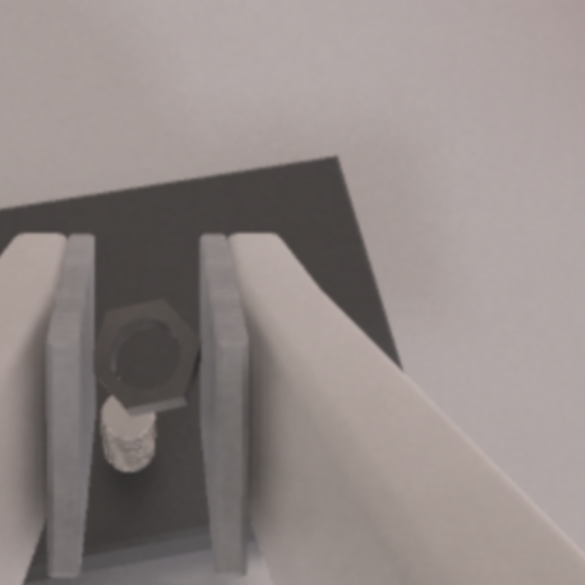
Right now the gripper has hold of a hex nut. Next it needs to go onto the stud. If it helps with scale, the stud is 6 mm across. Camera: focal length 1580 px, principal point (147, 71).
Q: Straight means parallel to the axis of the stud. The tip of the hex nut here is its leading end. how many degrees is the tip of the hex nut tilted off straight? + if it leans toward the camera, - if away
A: -15°
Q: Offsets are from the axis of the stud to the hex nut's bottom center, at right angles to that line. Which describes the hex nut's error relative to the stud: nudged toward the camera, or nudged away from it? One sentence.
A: It's nudged toward the camera.
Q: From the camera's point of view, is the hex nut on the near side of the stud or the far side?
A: The near side.
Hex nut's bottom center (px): (150, 363)
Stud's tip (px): (128, 413)
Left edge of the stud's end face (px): (101, 414)
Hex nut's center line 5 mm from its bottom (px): (144, 353)
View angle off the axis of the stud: 24 deg
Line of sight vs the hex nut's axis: 12 deg
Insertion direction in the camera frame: [0.00, 0.59, 0.81]
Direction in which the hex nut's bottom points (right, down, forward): [0.11, 0.36, 0.93]
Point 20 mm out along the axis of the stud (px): (126, 331)
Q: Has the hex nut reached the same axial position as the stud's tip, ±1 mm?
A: No
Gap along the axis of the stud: 20 mm
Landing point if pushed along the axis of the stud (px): (149, 445)
